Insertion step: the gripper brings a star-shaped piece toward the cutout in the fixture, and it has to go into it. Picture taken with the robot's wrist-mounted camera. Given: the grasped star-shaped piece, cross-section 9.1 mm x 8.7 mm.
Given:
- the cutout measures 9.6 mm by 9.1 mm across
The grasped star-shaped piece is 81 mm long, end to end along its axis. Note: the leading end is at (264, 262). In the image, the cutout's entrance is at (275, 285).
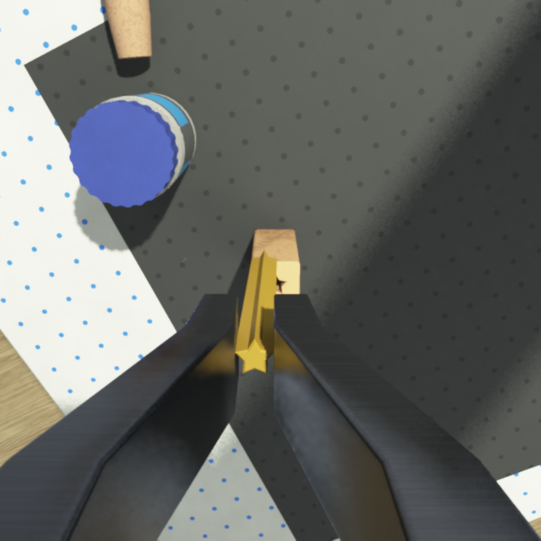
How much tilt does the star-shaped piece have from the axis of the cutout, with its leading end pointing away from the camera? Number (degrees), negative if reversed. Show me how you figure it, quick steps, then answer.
Leading end at (264, 262)
50 mm back along its center line: (259, 310)
If it were straight, that would be at (262, 317)
The difference has a component of 7.1 px nearer to the camera
At about 3.27 px/mm, that's 7.1 / 3.27 = 2.2 mm
Its tail end leans asin(2.2 / 50) = 3° that way, so its leading end points further from the camera
So: 3
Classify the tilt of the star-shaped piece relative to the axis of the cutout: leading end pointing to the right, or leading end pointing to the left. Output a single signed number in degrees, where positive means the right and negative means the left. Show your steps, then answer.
Leading end at (264, 262)
50 mm back along its center line: (259, 310)
If it were straight, that would be at (262, 317)
The difference has a component of 3.2 px to the left
At about 3.55 px/mm, that's 3.2 / 3.55 = 0.9 mm
Its tail end leans asin(0.9 / 50) = 1° that way, so its leading end points to the right
So: 1
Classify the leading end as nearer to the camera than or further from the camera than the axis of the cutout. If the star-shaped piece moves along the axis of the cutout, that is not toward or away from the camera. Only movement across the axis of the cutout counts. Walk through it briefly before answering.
Leading end at (264, 262), cutout at (275, 285)
Gap along the axis ≈ 37.8 mm
Pushed straight in, it lands at (265, 234)
Its miss has a component of 51.0 px nearer to the camera
Scale that way ≈ 2.19 px/mm
Offset = 51.0 / 2.19 = 23.3 mm
So: nearer
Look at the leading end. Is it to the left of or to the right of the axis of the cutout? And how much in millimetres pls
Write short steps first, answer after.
Leading end at (264, 262), cutout at (275, 285)
Gap along the axis ≈ 37.8 mm
Pushed straight in, it lands at (265, 234)
Its miss has a component of 10.0 px to the left
Scale that way ≈ 2.3 px/mm
Offset = 10.0 / 2.3 = 4.3 mm
So: 4.3 mm left
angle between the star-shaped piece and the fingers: 2°
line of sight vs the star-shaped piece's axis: 16°
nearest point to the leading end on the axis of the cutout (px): (276, 320)
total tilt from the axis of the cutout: 3°
